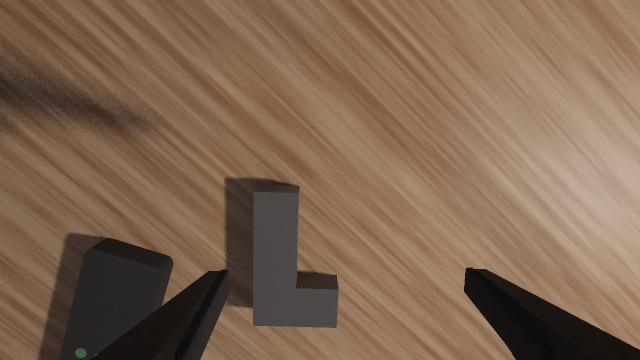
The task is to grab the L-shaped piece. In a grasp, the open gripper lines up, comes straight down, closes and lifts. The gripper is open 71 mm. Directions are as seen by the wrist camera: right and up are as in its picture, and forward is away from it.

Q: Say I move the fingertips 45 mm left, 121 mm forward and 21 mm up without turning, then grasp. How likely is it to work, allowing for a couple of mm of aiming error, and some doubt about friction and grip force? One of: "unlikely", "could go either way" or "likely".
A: likely

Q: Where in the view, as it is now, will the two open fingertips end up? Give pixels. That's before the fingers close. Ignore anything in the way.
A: (202, 194) and (318, 194)

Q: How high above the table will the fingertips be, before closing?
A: 12 mm

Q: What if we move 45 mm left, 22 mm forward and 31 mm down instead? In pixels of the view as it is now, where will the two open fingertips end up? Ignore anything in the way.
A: (118, 352) and (317, 350)
